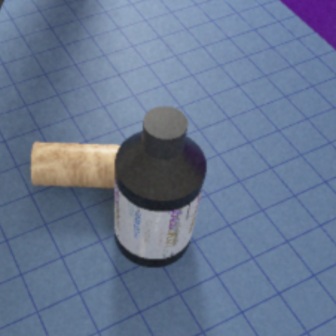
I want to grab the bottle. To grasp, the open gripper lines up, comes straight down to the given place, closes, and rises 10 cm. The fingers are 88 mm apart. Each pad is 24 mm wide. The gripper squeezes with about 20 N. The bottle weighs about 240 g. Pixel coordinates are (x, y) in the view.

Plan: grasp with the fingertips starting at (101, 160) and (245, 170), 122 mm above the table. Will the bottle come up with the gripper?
No
